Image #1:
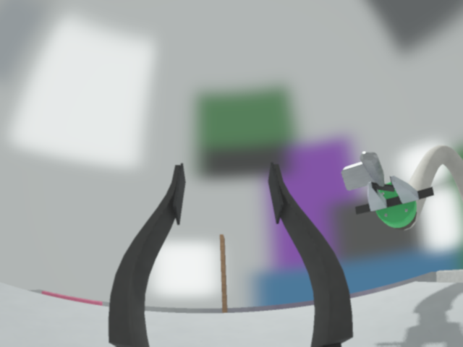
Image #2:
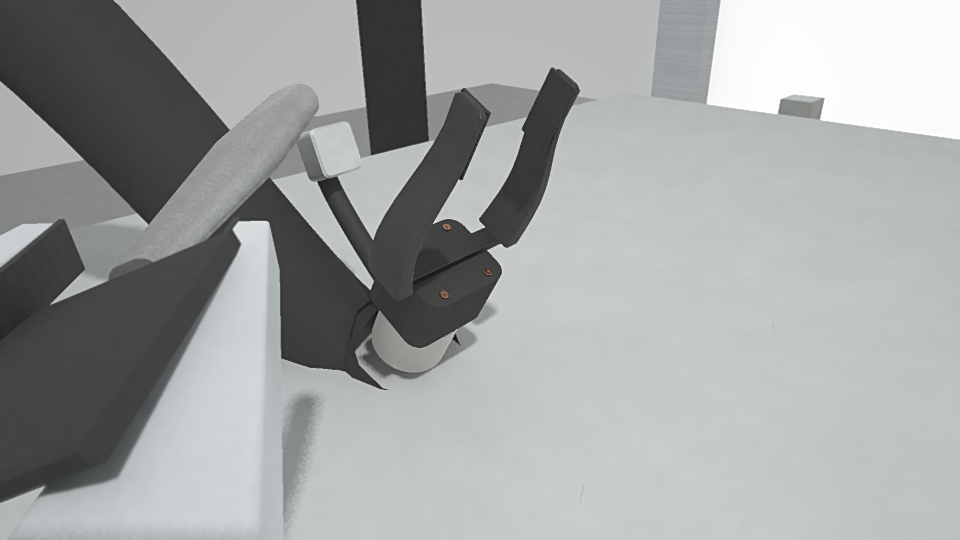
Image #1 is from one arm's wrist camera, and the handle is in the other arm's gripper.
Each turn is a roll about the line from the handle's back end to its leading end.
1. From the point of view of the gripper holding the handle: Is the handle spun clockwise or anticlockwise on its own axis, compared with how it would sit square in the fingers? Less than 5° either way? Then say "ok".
anticlockwise
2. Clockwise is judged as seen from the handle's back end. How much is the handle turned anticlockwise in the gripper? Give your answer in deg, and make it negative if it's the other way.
20.7
